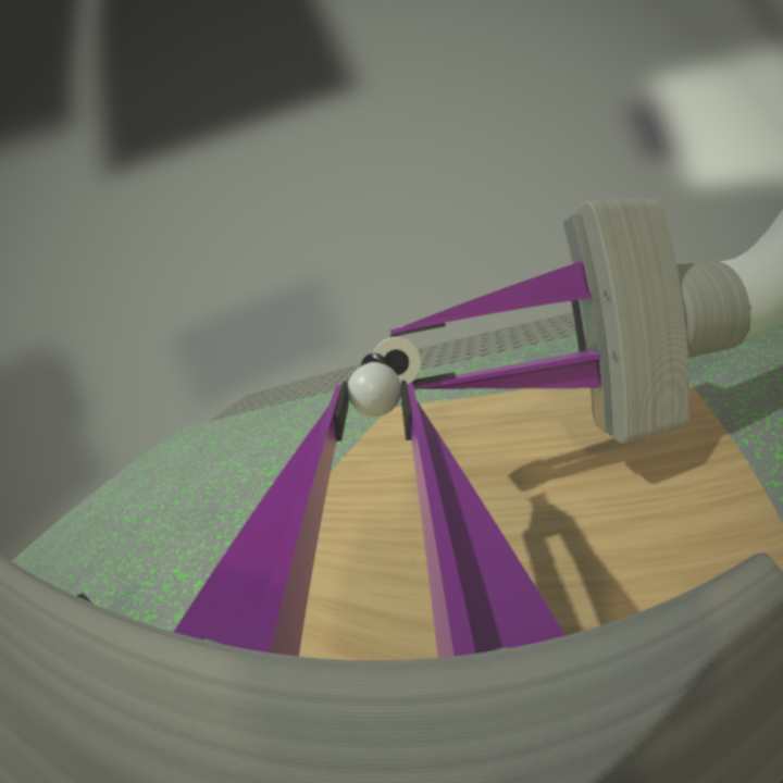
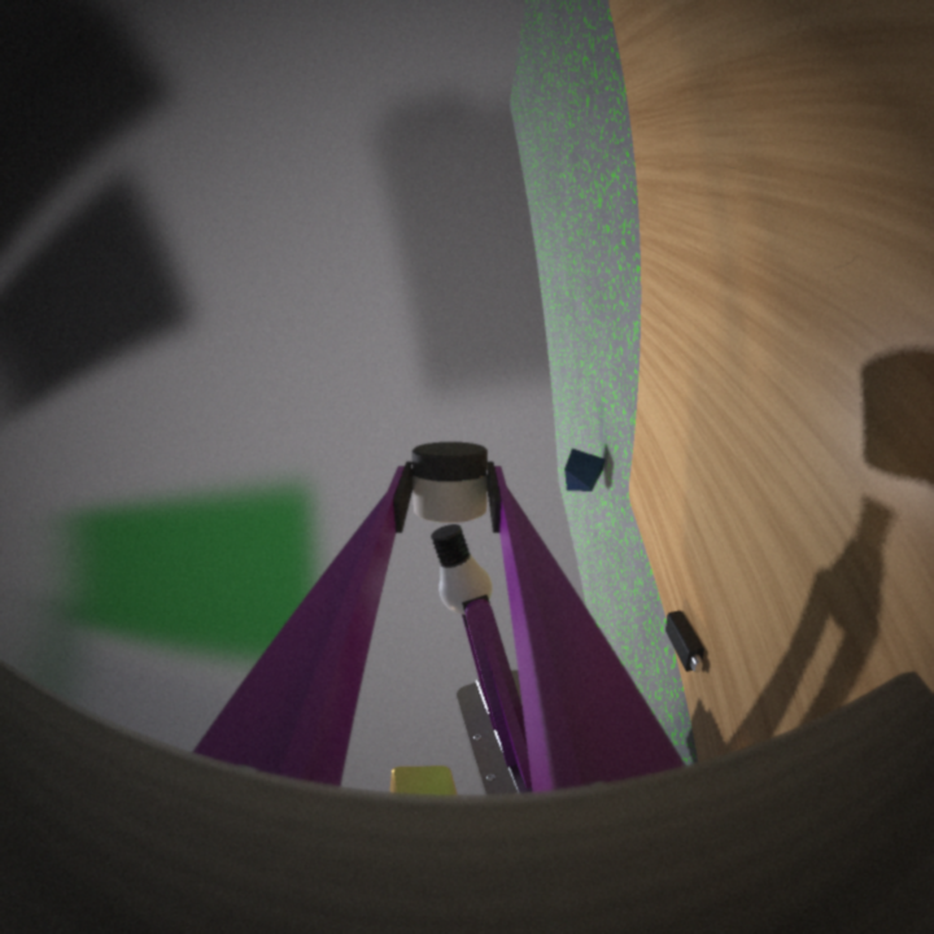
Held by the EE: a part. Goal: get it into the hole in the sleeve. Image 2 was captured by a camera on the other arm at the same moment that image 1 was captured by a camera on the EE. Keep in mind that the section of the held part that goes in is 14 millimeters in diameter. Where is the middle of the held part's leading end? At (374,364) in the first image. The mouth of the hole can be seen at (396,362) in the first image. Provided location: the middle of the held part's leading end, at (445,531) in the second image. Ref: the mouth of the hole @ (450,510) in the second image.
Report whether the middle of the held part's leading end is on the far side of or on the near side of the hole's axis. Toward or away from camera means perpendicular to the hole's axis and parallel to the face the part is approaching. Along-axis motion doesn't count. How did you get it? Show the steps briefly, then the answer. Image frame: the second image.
Leading end at (445,531), hole at (450,510)
Gap along the axis ≈ 13.4 mm
Pushed straight in, it lands at (445,500)
Its miss has a component of 9.4 px to the far side
Scale that way ≈ 0.83 px/mm
Offset = 9.4 / 0.83 = 11.3 mm
=> far side
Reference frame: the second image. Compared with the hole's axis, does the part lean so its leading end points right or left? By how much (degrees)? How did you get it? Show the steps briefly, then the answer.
Leading end at (445,531)
30 mm back along its center line: (466,589)
If it were straight, that would be at (446,592)
The difference has a component of 19.8 px right
At about 2.25 px/mm, that's 19.8 / 2.25 = 8.8 mm
Its rear end leans asin(8.8 / 30) = 17° that way, so its leading end points left
=> left, 17 degrees
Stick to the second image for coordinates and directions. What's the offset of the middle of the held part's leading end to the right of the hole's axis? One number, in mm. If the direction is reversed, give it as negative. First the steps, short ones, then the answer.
Leading end at (445,531), hole at (450,510)
Gap along the axis ≈ 13.4 mm
Pushed straight in, it lands at (445,500)
Its miss has a component of 5.0 px left
Scale that way ≈ 2.54 px/mm
Offset = 5.0 / 2.54 = 2.0 mm
=> -2.0
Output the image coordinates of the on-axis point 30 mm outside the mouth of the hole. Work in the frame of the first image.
(396,368)
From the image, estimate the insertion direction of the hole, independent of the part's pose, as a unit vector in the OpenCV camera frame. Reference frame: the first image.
[0.02, -0.17, 0.99]
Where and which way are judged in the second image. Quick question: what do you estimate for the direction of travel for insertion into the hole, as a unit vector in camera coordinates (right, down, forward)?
[0.00, -0.97, -0.24]
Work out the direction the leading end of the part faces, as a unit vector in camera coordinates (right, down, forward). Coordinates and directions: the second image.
[-0.29, -0.93, -0.23]
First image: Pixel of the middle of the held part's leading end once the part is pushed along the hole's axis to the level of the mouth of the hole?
(375,362)
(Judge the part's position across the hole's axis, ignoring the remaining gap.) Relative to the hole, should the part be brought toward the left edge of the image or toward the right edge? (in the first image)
It should be brought toward the right edge.
